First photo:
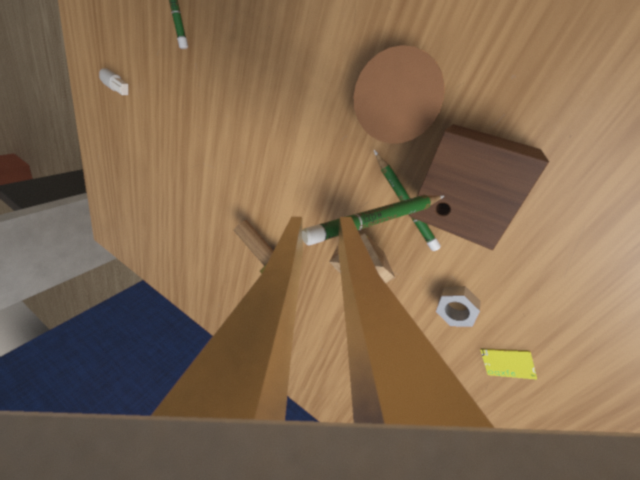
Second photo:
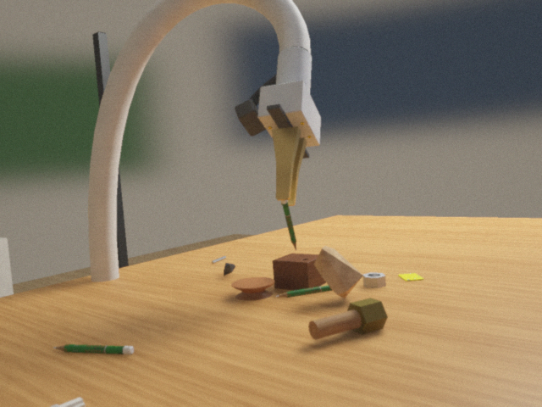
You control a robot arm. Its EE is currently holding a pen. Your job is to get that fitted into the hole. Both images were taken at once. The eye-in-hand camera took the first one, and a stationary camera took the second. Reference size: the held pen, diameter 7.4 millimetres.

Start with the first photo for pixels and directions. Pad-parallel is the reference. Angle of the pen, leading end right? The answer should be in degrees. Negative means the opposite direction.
57
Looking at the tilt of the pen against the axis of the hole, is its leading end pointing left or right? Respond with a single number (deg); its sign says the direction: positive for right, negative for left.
28
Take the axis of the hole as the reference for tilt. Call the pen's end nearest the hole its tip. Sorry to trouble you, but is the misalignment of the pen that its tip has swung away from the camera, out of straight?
No
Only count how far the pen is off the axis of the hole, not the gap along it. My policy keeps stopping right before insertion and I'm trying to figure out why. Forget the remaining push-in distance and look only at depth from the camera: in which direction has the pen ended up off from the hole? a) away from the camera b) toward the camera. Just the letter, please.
b
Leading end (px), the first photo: (443, 196)
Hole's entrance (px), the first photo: (442, 209)
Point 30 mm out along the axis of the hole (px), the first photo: (433, 228)
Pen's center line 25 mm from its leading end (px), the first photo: (410, 206)
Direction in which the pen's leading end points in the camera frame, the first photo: [0.86, -0.24, 0.44]
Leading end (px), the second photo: (295, 250)
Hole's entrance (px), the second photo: (305, 259)
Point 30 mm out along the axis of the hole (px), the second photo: (303, 236)
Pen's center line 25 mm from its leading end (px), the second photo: (292, 235)
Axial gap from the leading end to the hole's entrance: 12.0 mm
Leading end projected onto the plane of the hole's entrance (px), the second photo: (296, 259)
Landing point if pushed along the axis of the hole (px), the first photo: (446, 190)
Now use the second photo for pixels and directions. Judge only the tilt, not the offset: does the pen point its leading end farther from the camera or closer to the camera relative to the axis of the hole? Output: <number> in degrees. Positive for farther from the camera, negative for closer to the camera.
29
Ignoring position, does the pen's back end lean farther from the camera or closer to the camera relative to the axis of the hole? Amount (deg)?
29° closer
